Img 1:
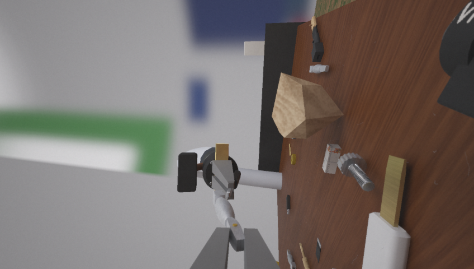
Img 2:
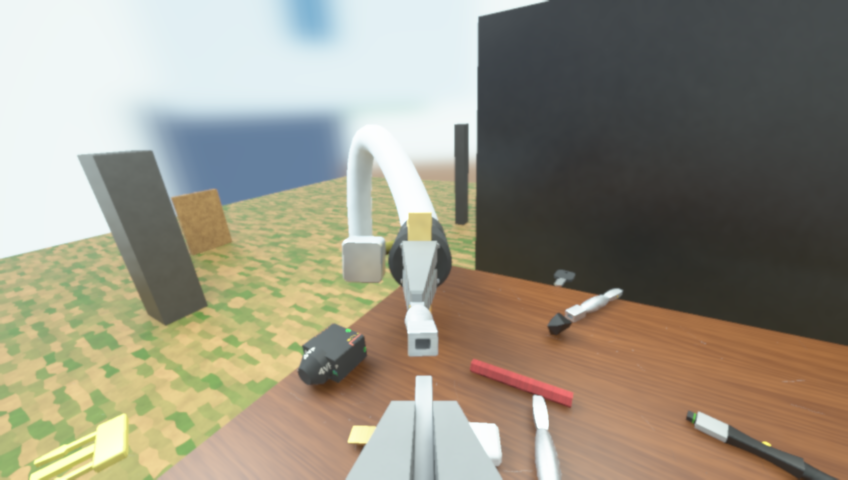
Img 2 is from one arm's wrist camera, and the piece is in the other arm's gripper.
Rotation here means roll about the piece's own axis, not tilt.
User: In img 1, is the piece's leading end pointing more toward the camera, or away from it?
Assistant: away
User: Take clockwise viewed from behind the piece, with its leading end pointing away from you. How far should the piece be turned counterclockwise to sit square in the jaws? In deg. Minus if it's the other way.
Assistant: -0.4
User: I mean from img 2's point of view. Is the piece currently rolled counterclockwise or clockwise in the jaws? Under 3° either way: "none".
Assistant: none
